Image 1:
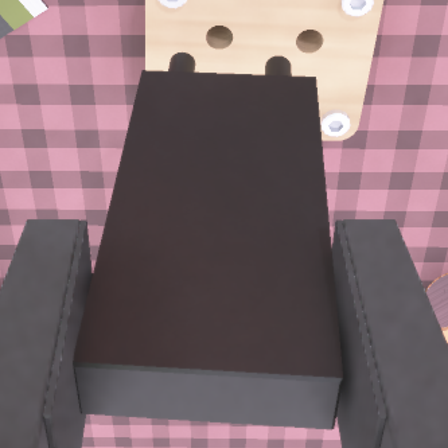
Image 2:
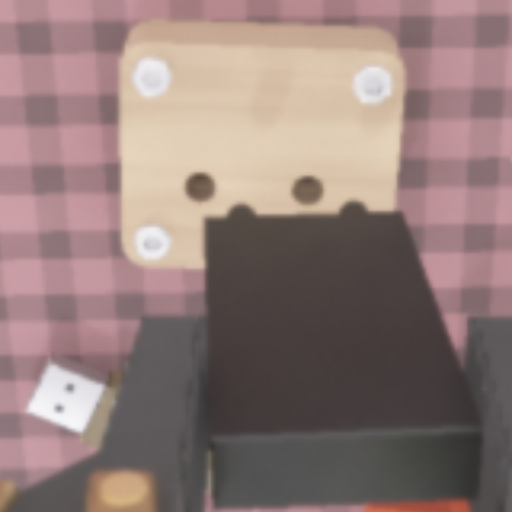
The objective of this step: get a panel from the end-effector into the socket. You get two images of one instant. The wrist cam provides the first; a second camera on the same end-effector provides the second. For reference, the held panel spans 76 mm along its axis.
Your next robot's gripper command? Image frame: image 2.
Tilt the panel's back end 3° left, pivoting on its tip. Twist it 2° clockwise, as seen from its back end. Shift the panel 7 mm left. Then slide it straight in.
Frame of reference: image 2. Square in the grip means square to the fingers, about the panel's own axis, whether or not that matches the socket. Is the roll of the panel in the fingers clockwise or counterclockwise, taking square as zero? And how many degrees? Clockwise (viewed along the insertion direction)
0°
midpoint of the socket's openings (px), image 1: [264, 39]
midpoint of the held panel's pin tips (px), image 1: [230, 63]
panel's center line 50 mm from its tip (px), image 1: [217, 245]
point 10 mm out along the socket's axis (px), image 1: [267, 64]
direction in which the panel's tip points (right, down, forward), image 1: [0.07, -0.60, 0.80]
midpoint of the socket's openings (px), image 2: [254, 189]
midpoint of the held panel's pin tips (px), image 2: [297, 214]
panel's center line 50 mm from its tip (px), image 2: [326, 361]
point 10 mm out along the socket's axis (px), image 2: [253, 212]
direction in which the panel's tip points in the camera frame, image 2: [-0.07, -0.44, 0.90]
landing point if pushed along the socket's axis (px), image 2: [295, 190]
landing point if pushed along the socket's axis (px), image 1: [229, 37]
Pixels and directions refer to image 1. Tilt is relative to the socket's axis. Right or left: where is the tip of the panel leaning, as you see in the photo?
right
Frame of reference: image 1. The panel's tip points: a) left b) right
b
